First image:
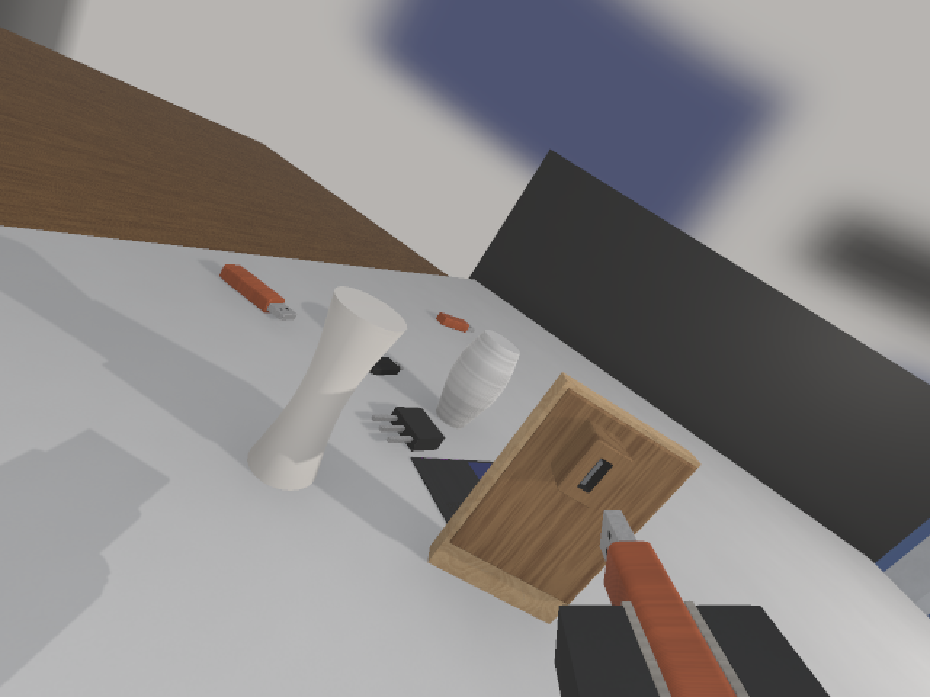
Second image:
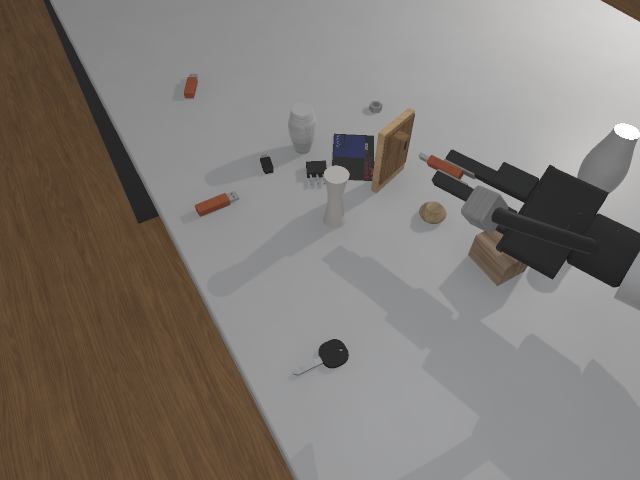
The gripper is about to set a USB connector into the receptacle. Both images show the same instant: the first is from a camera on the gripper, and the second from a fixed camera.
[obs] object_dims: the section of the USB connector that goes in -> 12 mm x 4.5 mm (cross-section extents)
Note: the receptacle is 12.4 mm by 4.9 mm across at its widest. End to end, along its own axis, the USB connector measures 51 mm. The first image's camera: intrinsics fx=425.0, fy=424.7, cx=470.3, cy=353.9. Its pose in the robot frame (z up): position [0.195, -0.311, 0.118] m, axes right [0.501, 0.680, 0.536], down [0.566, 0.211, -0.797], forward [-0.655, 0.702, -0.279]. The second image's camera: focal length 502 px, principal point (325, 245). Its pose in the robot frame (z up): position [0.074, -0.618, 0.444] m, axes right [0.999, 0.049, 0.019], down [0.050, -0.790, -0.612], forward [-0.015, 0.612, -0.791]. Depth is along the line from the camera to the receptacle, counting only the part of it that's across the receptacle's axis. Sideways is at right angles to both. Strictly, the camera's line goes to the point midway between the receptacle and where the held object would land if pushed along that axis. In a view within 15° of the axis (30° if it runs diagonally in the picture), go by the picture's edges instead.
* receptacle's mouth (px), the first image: (594, 476)
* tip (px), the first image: (609, 528)
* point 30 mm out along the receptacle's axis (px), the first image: (626, 549)
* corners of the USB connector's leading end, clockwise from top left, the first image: (603, 509), (620, 508), (615, 546), (599, 546)
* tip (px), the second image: (420, 155)
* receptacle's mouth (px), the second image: (405, 145)
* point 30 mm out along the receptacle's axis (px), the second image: (427, 158)
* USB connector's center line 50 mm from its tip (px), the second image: (460, 175)
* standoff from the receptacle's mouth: 0.0205 m
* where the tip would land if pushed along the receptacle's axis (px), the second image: (404, 147)
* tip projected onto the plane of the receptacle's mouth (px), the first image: (590, 481)
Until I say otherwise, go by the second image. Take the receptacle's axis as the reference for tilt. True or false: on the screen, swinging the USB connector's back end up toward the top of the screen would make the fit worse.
True
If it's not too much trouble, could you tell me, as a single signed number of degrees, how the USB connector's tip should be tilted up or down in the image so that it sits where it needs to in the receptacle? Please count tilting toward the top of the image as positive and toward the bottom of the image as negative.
+2°
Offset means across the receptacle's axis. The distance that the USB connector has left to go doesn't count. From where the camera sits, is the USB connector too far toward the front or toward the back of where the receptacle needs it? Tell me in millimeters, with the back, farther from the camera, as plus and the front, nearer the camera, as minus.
+1.5 mm
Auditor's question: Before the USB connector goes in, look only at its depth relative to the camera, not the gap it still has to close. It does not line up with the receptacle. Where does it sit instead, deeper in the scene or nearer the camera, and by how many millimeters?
Deeper in the scene, 1.5 mm
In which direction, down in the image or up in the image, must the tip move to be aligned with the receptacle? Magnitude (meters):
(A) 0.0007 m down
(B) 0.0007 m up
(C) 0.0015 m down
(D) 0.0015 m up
D
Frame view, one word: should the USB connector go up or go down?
up
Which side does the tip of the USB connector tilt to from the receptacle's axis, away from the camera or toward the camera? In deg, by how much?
0°
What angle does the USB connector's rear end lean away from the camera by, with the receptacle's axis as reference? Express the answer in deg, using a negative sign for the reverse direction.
0
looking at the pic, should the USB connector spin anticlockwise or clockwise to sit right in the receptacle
clockwise
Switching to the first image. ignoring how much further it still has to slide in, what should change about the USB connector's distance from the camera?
make it closer
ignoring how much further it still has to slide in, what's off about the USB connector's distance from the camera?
it's too far
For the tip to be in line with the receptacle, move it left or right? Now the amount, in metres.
right, 0.0018 m
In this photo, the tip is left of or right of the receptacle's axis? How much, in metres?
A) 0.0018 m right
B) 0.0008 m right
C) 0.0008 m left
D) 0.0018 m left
D
